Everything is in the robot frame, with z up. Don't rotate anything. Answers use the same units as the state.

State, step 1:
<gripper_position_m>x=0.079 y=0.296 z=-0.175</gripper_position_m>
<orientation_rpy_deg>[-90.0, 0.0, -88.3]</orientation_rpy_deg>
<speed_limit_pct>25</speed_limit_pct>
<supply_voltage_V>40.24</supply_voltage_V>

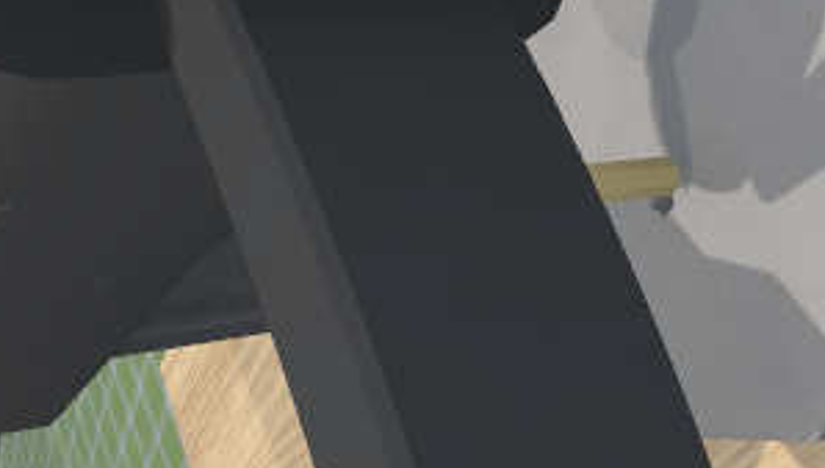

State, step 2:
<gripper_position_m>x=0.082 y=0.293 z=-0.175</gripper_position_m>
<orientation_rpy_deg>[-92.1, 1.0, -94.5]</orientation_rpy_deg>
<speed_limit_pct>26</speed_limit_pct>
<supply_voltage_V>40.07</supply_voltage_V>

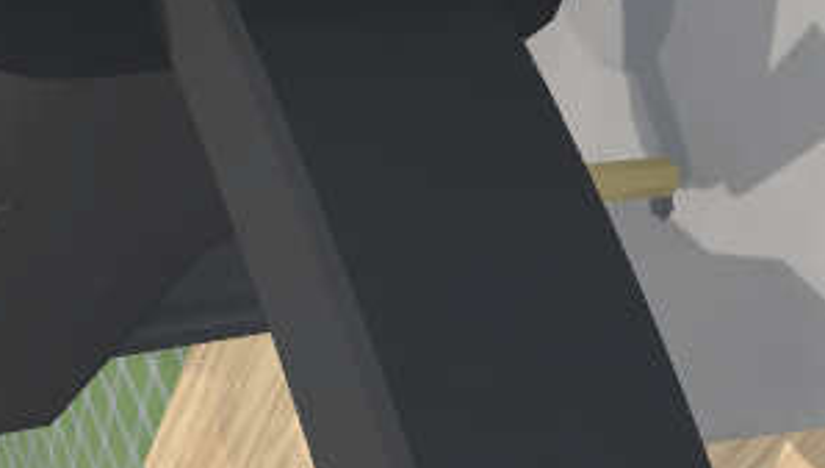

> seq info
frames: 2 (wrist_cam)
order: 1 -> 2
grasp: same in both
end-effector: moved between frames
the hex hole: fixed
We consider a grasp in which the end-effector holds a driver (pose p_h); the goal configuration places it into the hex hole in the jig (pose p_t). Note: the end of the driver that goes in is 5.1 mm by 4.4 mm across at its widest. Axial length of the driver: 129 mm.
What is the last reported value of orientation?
[-92.1, 1.0, -94.5]

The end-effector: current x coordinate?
0.082 m

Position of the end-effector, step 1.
x=0.079 y=0.296 z=-0.175
